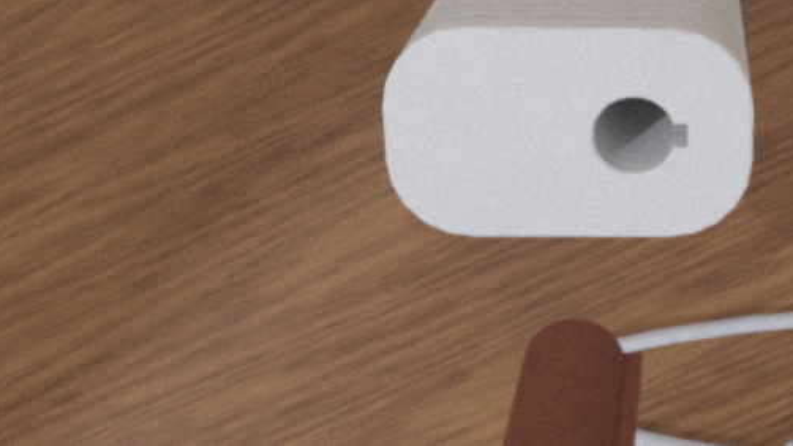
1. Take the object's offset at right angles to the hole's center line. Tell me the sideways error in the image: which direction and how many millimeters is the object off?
Left, 3.5 mm
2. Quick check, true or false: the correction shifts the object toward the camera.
True
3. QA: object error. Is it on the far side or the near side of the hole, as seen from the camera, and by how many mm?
Far side, 6.8 mm
